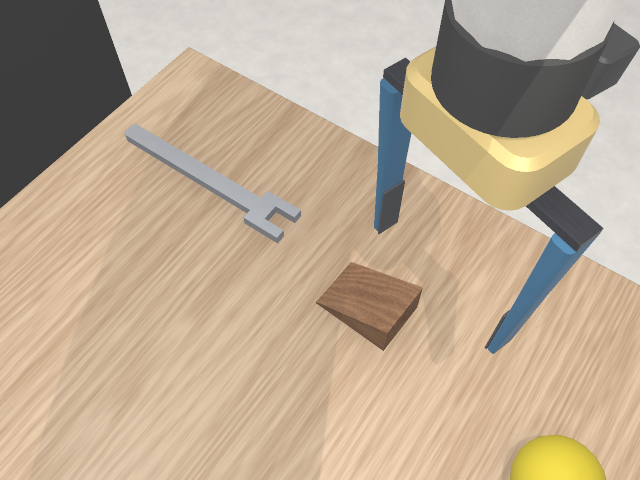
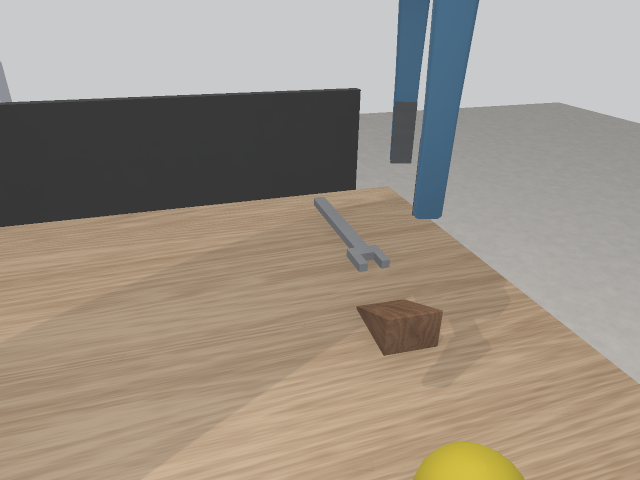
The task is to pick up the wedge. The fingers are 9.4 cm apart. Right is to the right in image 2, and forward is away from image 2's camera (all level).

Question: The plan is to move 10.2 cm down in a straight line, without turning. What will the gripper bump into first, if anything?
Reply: Nothing
